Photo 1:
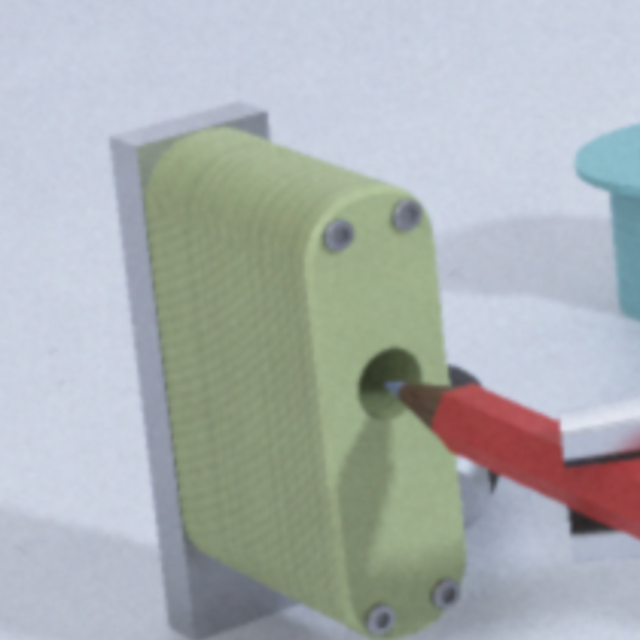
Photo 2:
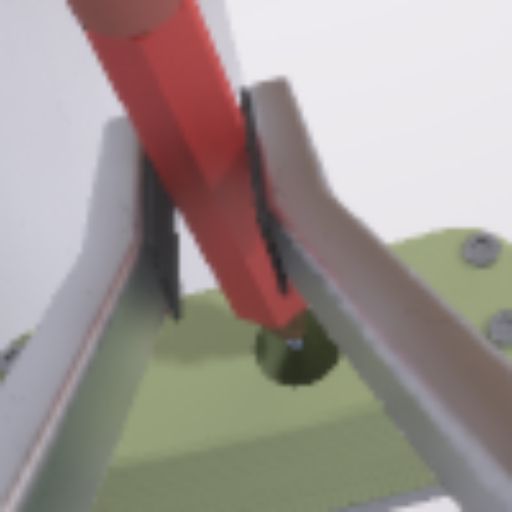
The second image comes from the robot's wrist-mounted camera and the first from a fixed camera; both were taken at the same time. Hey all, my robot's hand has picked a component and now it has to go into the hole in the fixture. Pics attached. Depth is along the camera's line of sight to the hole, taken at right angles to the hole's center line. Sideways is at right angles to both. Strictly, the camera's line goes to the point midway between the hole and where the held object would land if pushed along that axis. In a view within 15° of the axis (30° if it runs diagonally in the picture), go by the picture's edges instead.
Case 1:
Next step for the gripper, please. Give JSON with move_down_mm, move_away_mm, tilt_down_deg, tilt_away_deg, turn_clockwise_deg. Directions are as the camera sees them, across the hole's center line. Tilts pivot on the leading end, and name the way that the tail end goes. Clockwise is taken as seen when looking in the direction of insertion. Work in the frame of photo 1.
{"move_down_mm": -0.2, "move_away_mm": 0.2, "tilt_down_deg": -1, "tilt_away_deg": 1, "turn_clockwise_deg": 0}
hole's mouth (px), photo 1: (389, 384)
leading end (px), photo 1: (388, 384)
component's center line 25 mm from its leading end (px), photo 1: (476, 424)
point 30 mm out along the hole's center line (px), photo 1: (499, 430)
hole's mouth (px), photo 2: (298, 346)
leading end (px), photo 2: (297, 344)
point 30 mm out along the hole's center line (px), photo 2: (259, 269)
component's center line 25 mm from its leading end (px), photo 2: (264, 277)
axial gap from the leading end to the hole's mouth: 0 mm
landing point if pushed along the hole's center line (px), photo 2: (297, 345)
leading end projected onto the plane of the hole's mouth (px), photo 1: (388, 384)
